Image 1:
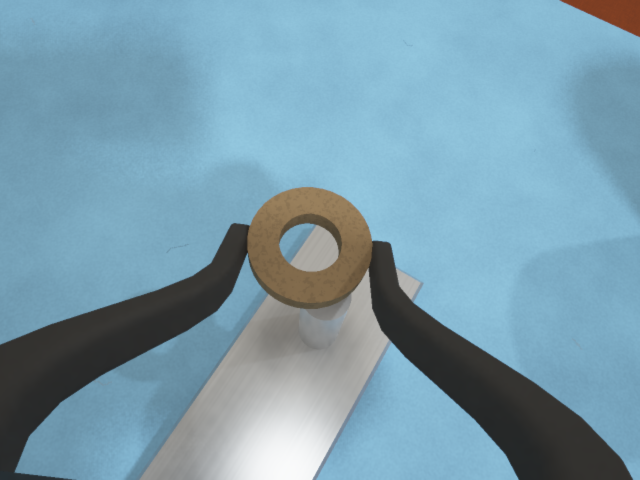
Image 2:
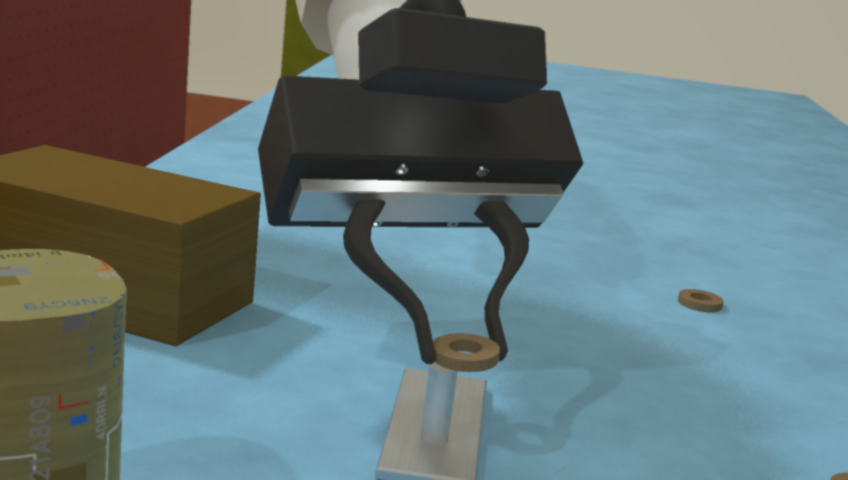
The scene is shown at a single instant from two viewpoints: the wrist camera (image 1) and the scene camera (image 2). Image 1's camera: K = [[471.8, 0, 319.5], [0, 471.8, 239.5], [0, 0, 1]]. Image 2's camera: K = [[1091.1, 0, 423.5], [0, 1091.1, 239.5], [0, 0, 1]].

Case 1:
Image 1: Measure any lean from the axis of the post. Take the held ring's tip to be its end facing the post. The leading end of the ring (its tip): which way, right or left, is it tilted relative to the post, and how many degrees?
Left, 3°

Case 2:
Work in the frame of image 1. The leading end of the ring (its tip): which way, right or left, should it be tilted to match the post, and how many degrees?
Right, 3°

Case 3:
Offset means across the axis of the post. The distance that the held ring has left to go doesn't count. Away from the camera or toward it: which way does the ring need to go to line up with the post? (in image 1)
toward

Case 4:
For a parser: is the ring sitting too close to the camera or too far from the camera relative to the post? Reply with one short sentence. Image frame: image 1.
It is too far from the camera.
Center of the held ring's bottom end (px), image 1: (308, 250)
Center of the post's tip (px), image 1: (326, 295)
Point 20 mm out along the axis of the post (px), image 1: (334, 261)
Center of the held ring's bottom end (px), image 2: (464, 358)
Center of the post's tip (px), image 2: (443, 366)
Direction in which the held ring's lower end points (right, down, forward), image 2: [-0.06, 0.95, 0.31]
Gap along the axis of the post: 6.5 mm
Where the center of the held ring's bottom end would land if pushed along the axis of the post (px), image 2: (462, 374)
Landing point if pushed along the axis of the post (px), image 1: (307, 262)
